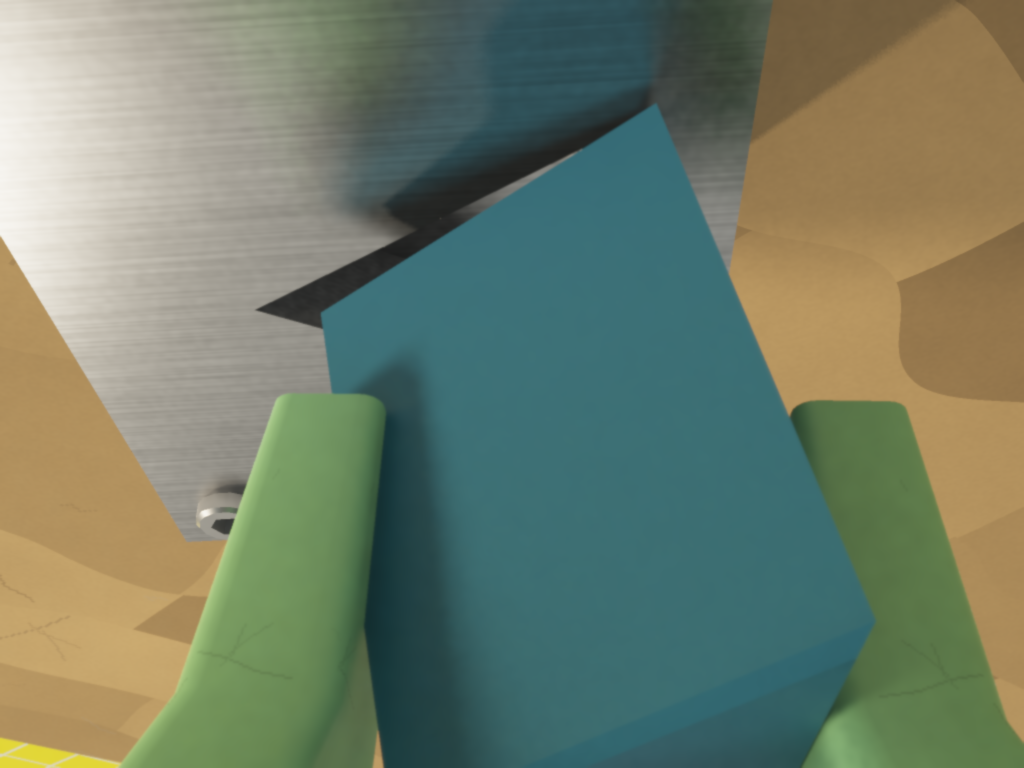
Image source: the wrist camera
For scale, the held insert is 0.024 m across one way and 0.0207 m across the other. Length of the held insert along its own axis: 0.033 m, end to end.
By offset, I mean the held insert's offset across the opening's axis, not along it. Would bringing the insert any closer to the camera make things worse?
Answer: Yes
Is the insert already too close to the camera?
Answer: Yes
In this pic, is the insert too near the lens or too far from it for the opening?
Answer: Too near
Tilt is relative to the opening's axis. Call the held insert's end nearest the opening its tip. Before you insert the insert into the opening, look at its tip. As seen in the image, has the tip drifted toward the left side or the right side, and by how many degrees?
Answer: The left side, 10 degrees
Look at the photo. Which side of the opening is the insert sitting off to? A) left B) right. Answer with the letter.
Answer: B
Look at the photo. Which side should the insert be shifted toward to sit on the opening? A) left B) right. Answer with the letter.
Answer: A
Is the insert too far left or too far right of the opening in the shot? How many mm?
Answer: Right, 4 mm
